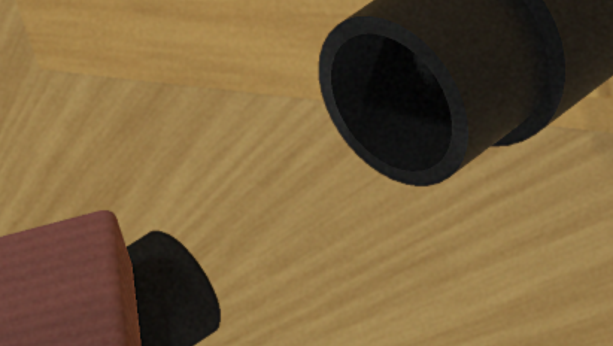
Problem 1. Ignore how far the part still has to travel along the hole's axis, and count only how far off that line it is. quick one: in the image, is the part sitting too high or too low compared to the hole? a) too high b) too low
b
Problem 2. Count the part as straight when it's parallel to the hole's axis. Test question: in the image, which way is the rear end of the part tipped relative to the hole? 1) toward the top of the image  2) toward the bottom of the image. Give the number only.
1
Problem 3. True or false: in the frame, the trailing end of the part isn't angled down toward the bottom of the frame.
True
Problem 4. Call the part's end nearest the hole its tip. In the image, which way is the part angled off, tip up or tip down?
Tip down
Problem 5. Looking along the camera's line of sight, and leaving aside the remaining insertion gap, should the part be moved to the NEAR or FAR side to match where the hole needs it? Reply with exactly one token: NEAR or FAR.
NEAR
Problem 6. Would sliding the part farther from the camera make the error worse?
Yes
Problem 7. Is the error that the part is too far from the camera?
Yes
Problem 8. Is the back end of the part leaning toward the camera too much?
No
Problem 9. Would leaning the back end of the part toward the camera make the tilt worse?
No
